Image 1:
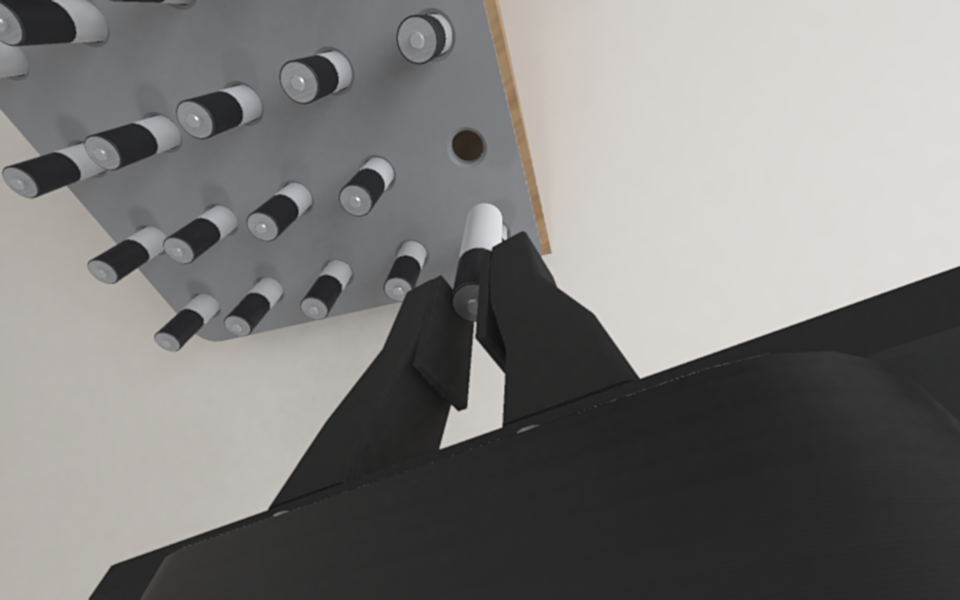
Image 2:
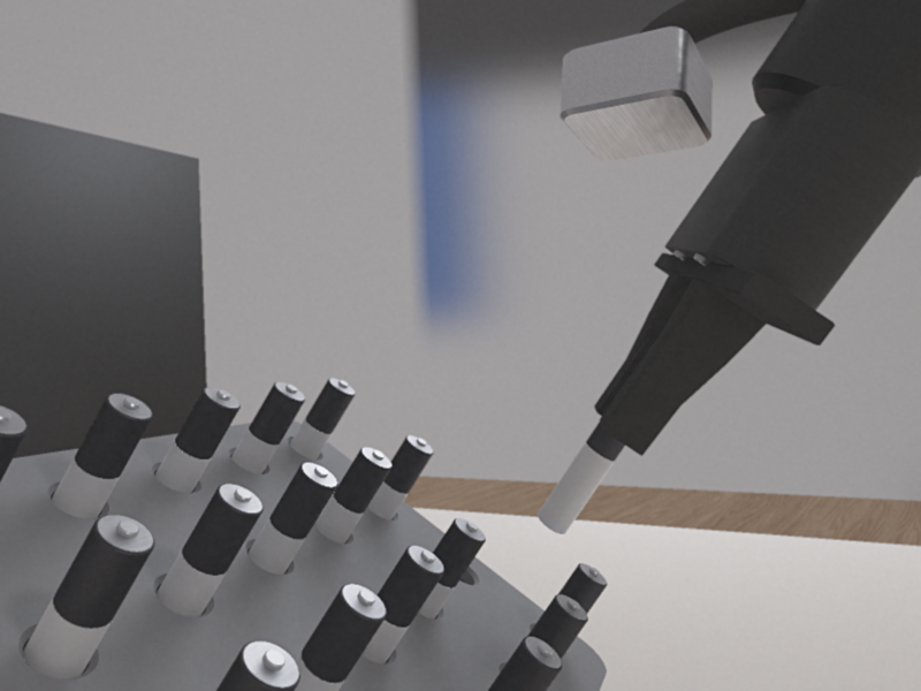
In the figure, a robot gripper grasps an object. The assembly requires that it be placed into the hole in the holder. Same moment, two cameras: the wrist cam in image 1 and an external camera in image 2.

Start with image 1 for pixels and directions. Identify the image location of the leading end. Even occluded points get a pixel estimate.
(484, 219)
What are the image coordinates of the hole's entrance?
(466, 148)
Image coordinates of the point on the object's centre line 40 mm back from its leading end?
(476, 293)
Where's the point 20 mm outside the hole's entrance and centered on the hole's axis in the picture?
(461, 166)
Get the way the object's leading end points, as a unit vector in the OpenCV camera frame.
[0.06, -0.57, 0.82]
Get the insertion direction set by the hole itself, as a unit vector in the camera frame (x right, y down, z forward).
[0.06, -0.57, 0.82]
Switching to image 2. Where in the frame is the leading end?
(550, 524)
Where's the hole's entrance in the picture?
(461, 571)
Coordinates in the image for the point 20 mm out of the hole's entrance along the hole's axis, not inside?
(494, 520)
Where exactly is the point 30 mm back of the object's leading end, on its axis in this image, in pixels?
(603, 446)
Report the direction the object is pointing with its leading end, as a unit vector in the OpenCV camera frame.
[-0.52, 0.84, 0.17]
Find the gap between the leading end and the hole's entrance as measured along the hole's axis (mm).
28.9 mm
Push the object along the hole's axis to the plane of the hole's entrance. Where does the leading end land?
(501, 597)
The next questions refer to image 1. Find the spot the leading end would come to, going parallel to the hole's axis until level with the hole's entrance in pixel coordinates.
(488, 186)
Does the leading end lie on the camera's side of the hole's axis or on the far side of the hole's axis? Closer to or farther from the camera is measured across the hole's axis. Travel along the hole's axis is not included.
Far side
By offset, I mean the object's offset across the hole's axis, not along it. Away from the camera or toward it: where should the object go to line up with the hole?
Toward it
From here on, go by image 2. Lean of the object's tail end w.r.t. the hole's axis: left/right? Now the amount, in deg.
0°
